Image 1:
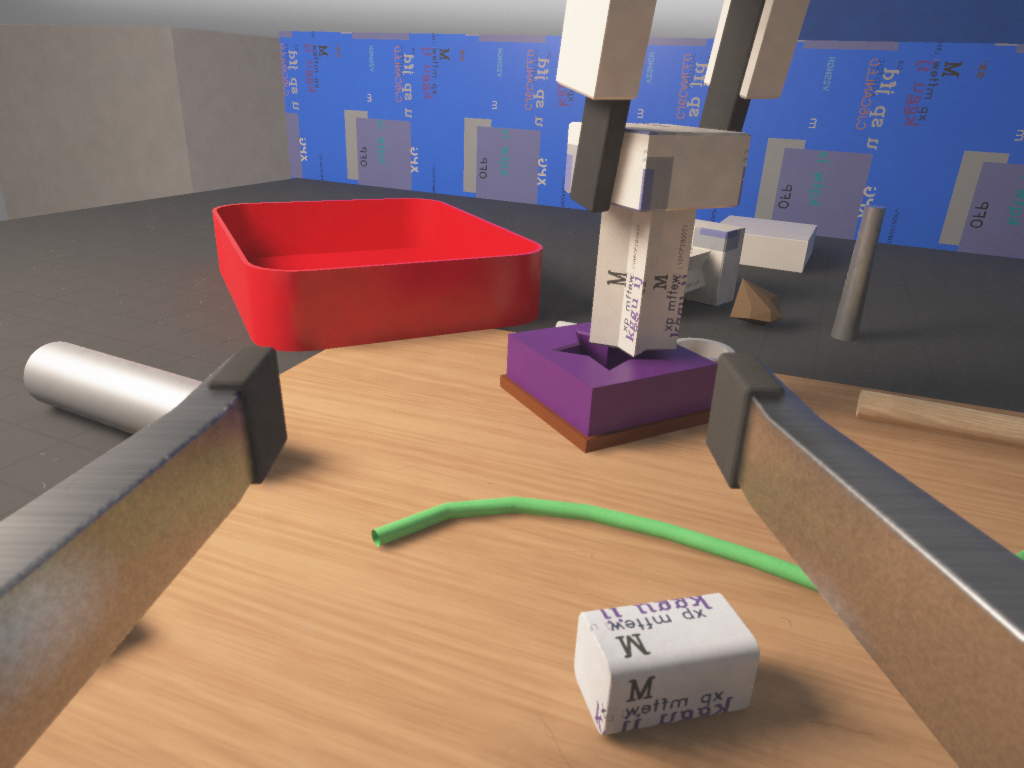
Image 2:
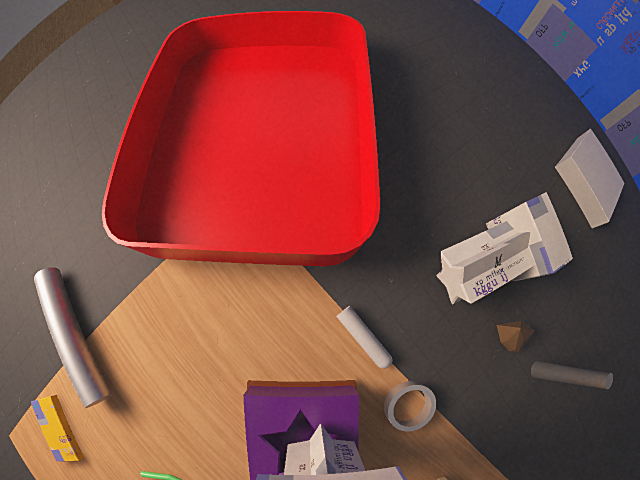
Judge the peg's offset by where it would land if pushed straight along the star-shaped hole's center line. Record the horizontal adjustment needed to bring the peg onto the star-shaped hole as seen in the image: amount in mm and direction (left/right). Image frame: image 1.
9.6 mm left
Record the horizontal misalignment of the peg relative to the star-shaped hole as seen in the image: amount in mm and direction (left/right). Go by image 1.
9.6 mm right
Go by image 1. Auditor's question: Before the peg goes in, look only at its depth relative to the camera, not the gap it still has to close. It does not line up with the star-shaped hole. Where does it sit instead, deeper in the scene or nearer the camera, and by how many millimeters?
Deeper in the scene, 5.4 mm
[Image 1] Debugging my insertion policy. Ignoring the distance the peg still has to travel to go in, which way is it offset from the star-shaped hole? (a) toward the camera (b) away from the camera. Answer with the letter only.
b
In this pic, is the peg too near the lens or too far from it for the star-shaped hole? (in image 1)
Too far
